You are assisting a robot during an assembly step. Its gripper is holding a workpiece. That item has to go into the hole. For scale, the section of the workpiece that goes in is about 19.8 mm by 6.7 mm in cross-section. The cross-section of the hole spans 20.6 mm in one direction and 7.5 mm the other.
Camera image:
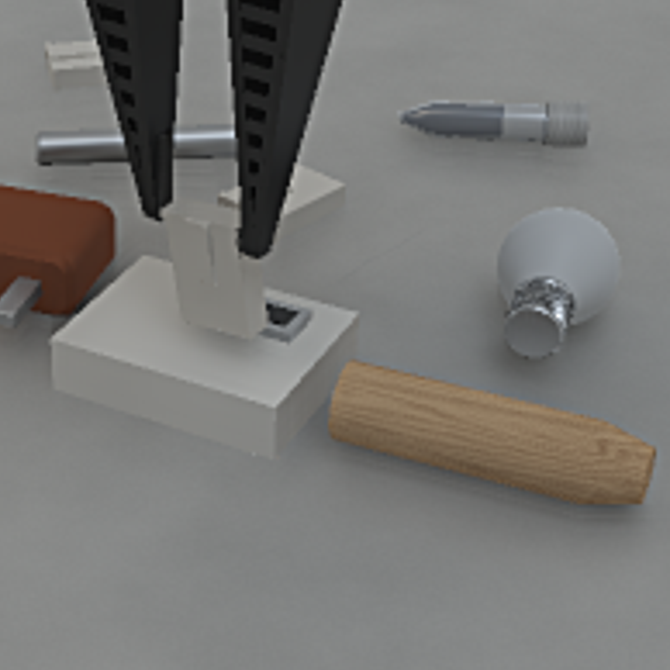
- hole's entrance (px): (252, 308)
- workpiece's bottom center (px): (224, 323)
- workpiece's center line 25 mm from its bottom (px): (210, 227)
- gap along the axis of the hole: 3.9 mm
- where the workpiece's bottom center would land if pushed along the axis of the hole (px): (224, 338)
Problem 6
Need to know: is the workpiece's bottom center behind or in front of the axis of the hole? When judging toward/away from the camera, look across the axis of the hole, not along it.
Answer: in front
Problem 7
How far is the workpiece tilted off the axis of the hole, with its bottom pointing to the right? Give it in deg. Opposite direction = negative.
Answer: 8
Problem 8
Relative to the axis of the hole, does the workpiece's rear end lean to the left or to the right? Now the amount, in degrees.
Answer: left, 8 deg
